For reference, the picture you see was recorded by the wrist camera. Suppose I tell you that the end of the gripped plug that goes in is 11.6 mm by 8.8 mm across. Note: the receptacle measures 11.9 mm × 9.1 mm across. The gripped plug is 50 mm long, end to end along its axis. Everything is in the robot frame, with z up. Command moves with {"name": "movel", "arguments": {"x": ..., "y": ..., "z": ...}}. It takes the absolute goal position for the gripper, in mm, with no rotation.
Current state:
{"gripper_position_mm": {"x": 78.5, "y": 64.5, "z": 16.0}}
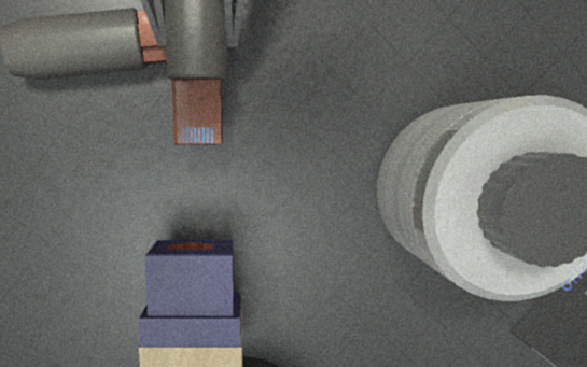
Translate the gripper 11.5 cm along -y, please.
{"name": "movel", "arguments": {"x": 78.5, "y": -50.5, "z": 16.0}}
